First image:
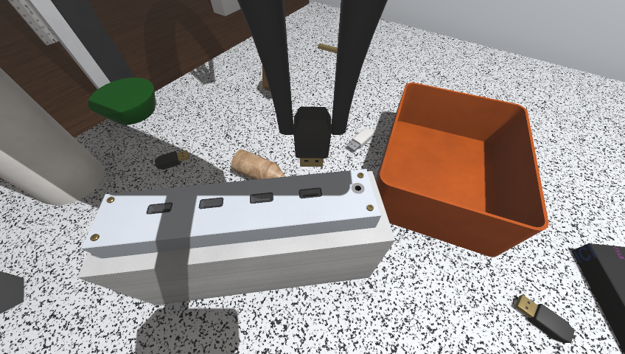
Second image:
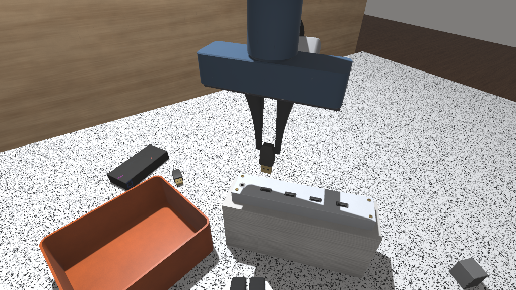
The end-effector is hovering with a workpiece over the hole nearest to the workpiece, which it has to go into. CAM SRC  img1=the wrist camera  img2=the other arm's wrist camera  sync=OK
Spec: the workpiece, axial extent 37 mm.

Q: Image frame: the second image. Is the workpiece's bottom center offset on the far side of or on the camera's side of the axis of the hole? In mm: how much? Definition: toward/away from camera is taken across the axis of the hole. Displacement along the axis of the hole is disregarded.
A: 0 mm
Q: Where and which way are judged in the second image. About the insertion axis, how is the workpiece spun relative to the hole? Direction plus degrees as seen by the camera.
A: CW 7°
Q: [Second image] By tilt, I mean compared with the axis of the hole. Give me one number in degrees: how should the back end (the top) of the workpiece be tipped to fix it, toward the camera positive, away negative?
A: +7°
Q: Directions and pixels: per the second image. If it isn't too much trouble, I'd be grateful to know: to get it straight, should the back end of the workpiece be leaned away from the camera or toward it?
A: Toward
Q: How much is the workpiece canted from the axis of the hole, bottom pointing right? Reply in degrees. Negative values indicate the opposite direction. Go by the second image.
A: -1
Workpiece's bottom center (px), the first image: [311, 163]
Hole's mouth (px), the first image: [310, 193]
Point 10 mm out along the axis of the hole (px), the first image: [310, 183]
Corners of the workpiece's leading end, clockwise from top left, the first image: [300, 159], [322, 159], [322, 167], [300, 166]
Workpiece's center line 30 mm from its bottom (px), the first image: [312, 125]
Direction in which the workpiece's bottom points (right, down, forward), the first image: [-0.02, 0.49, 0.87]
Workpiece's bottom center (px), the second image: [266, 172]
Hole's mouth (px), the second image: [265, 189]
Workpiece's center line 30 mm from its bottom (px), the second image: [267, 150]
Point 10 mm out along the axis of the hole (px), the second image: [266, 183]
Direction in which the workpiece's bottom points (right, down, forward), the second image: [-0.03, 0.85, 0.52]
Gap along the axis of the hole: 29 mm
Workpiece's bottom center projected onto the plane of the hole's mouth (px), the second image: [265, 189]
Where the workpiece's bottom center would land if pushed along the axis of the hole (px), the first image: [311, 193]
